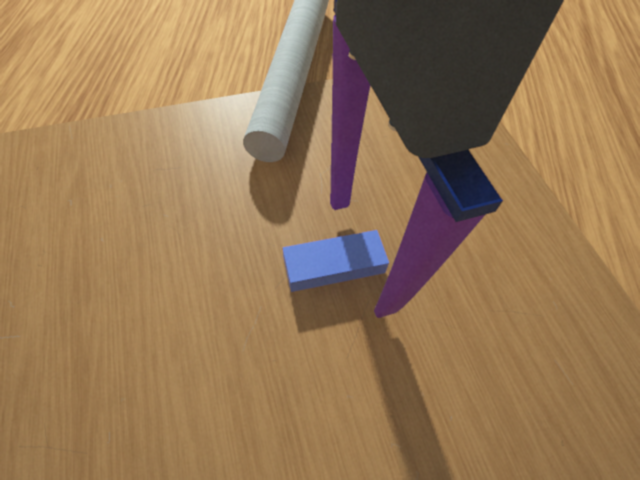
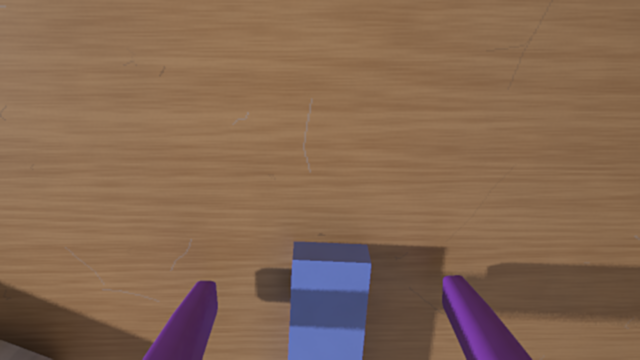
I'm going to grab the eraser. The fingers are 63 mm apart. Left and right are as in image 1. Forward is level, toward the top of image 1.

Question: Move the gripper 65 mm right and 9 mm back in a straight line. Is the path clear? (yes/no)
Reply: yes
